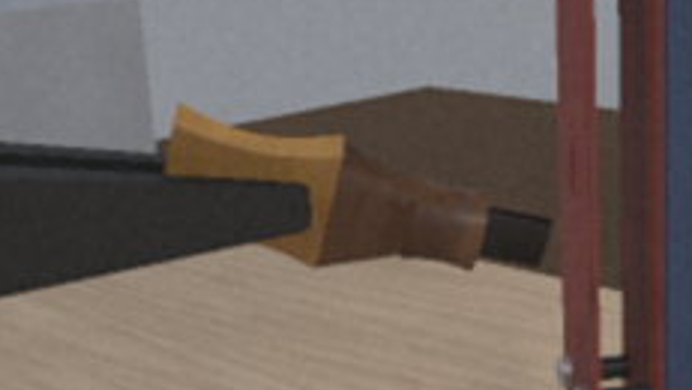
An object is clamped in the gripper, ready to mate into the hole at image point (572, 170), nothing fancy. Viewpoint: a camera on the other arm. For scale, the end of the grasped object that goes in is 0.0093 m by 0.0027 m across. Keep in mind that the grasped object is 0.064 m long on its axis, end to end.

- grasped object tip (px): (545, 243)
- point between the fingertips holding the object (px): (309, 196)
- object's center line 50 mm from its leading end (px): (255, 189)
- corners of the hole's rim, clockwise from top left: (570, 141), (574, 145), (575, 199), (571, 194)
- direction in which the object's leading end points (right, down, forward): [0.94, 0.18, 0.28]
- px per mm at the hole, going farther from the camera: 1.1
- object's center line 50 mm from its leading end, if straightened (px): (251, 265)
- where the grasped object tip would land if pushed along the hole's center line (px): (596, 239)
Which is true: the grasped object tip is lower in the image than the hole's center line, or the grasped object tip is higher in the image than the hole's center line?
lower
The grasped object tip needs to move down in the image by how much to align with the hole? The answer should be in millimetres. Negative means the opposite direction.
-12.7
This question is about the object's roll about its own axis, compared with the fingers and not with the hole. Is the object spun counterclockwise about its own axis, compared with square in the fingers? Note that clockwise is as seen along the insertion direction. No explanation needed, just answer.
no
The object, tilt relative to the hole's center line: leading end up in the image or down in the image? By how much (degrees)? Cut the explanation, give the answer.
down, 15°
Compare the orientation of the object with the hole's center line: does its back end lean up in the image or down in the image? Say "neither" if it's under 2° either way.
up
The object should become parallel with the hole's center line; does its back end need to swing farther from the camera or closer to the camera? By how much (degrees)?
farther, 3°
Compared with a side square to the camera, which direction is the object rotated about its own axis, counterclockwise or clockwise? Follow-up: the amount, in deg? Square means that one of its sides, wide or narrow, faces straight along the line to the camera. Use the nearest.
clockwise, 31°
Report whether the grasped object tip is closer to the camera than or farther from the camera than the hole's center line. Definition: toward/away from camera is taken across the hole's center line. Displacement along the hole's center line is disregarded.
closer
